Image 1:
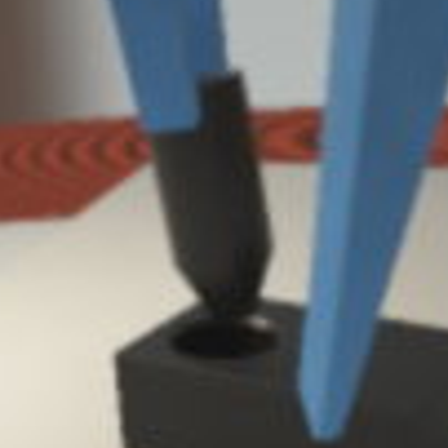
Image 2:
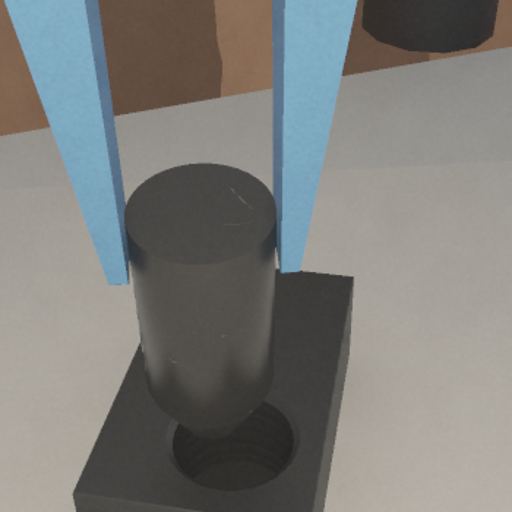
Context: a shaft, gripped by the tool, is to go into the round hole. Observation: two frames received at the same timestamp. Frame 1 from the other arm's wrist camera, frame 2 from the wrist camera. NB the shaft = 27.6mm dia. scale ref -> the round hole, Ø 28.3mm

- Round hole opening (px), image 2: (233, 435)
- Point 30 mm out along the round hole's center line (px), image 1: (220, 229)
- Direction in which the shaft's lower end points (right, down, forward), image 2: [-0.01, 0.74, 0.68]
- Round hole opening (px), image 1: (225, 336)
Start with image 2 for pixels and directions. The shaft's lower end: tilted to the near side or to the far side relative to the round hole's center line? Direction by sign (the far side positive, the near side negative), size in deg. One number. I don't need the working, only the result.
7
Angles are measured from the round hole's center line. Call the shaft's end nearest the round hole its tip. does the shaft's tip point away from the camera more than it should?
yes
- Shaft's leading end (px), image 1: (234, 312)
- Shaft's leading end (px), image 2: (212, 416)
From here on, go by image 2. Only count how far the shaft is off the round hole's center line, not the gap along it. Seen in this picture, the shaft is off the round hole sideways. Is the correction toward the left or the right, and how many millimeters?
Toward the right, 4 mm
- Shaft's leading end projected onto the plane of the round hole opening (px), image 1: (235, 330)
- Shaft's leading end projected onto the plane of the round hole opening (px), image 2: (213, 432)
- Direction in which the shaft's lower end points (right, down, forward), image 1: [0.19, 0.90, 0.38]
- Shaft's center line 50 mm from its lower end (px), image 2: (203, 263)
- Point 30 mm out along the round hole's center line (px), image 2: (228, 340)
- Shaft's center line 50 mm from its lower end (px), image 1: (200, 131)
